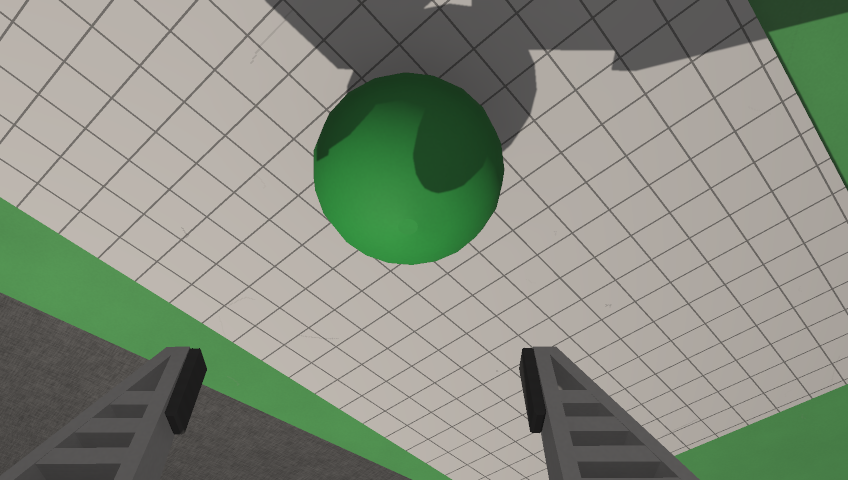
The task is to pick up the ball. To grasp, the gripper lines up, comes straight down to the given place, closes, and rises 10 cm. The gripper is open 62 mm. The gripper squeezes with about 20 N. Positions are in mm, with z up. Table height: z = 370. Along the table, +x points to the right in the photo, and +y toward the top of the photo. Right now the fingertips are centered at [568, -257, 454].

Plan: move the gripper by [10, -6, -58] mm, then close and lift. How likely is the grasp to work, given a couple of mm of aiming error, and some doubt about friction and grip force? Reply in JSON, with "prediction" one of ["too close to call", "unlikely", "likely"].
{"prediction": "too close to call"}

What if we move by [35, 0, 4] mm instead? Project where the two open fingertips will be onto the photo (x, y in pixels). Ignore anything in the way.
[381, 373] and [703, 372]

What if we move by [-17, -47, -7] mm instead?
[185, 460] and [431, 459]

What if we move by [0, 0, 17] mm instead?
[177, 433] and [533, 432]
